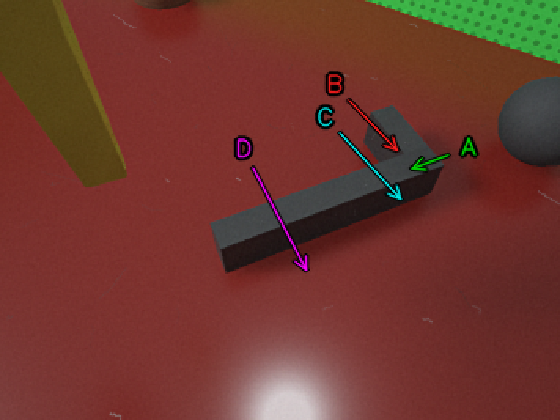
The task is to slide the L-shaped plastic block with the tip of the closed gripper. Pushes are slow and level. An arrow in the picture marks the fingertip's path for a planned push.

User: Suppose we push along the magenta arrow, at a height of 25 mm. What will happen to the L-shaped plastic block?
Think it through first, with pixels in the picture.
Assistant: The push goes from (252, 167) to (306, 269).
In the picture, it goes mostly down.
The center of mass is at (346, 191). Projected to the push's height, it's at (348, 181).
The push's line passes left of the center of mass.
Pushing down, left of the center of mass, turns it counterclockwise.
Answer: It slides, and turns counterclockwise by about 30° (seen from above).
